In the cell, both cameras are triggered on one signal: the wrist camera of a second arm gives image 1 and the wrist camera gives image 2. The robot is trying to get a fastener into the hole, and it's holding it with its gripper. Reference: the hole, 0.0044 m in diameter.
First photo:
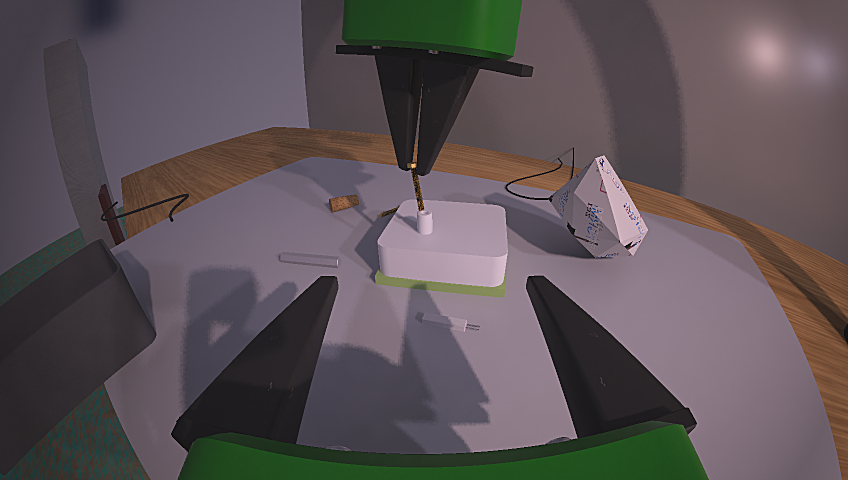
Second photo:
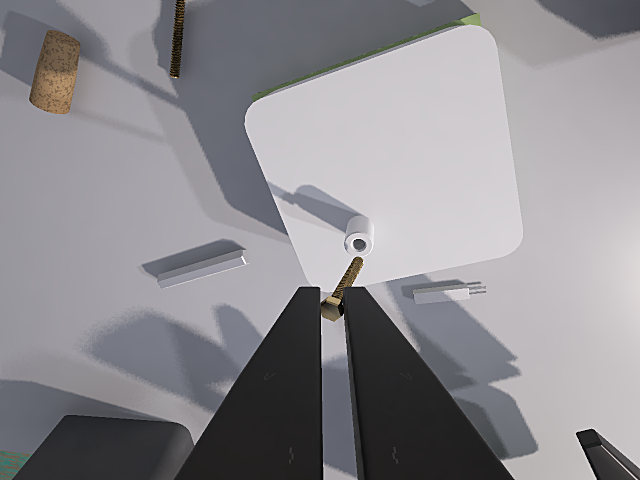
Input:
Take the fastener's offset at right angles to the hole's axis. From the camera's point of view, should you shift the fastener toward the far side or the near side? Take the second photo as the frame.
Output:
The near side
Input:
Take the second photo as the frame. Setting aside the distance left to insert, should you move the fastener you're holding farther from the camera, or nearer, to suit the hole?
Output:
Nearer
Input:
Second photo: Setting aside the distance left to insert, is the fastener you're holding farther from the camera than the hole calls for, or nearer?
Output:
Farther
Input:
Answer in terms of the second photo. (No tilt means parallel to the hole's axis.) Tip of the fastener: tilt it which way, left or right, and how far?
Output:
12° to the left
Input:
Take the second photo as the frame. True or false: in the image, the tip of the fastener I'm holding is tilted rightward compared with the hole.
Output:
True
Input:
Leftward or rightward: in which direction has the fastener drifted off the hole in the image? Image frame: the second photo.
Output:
Rightward
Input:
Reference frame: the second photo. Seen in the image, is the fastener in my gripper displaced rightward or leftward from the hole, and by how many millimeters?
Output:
Rightward, 0.7 mm
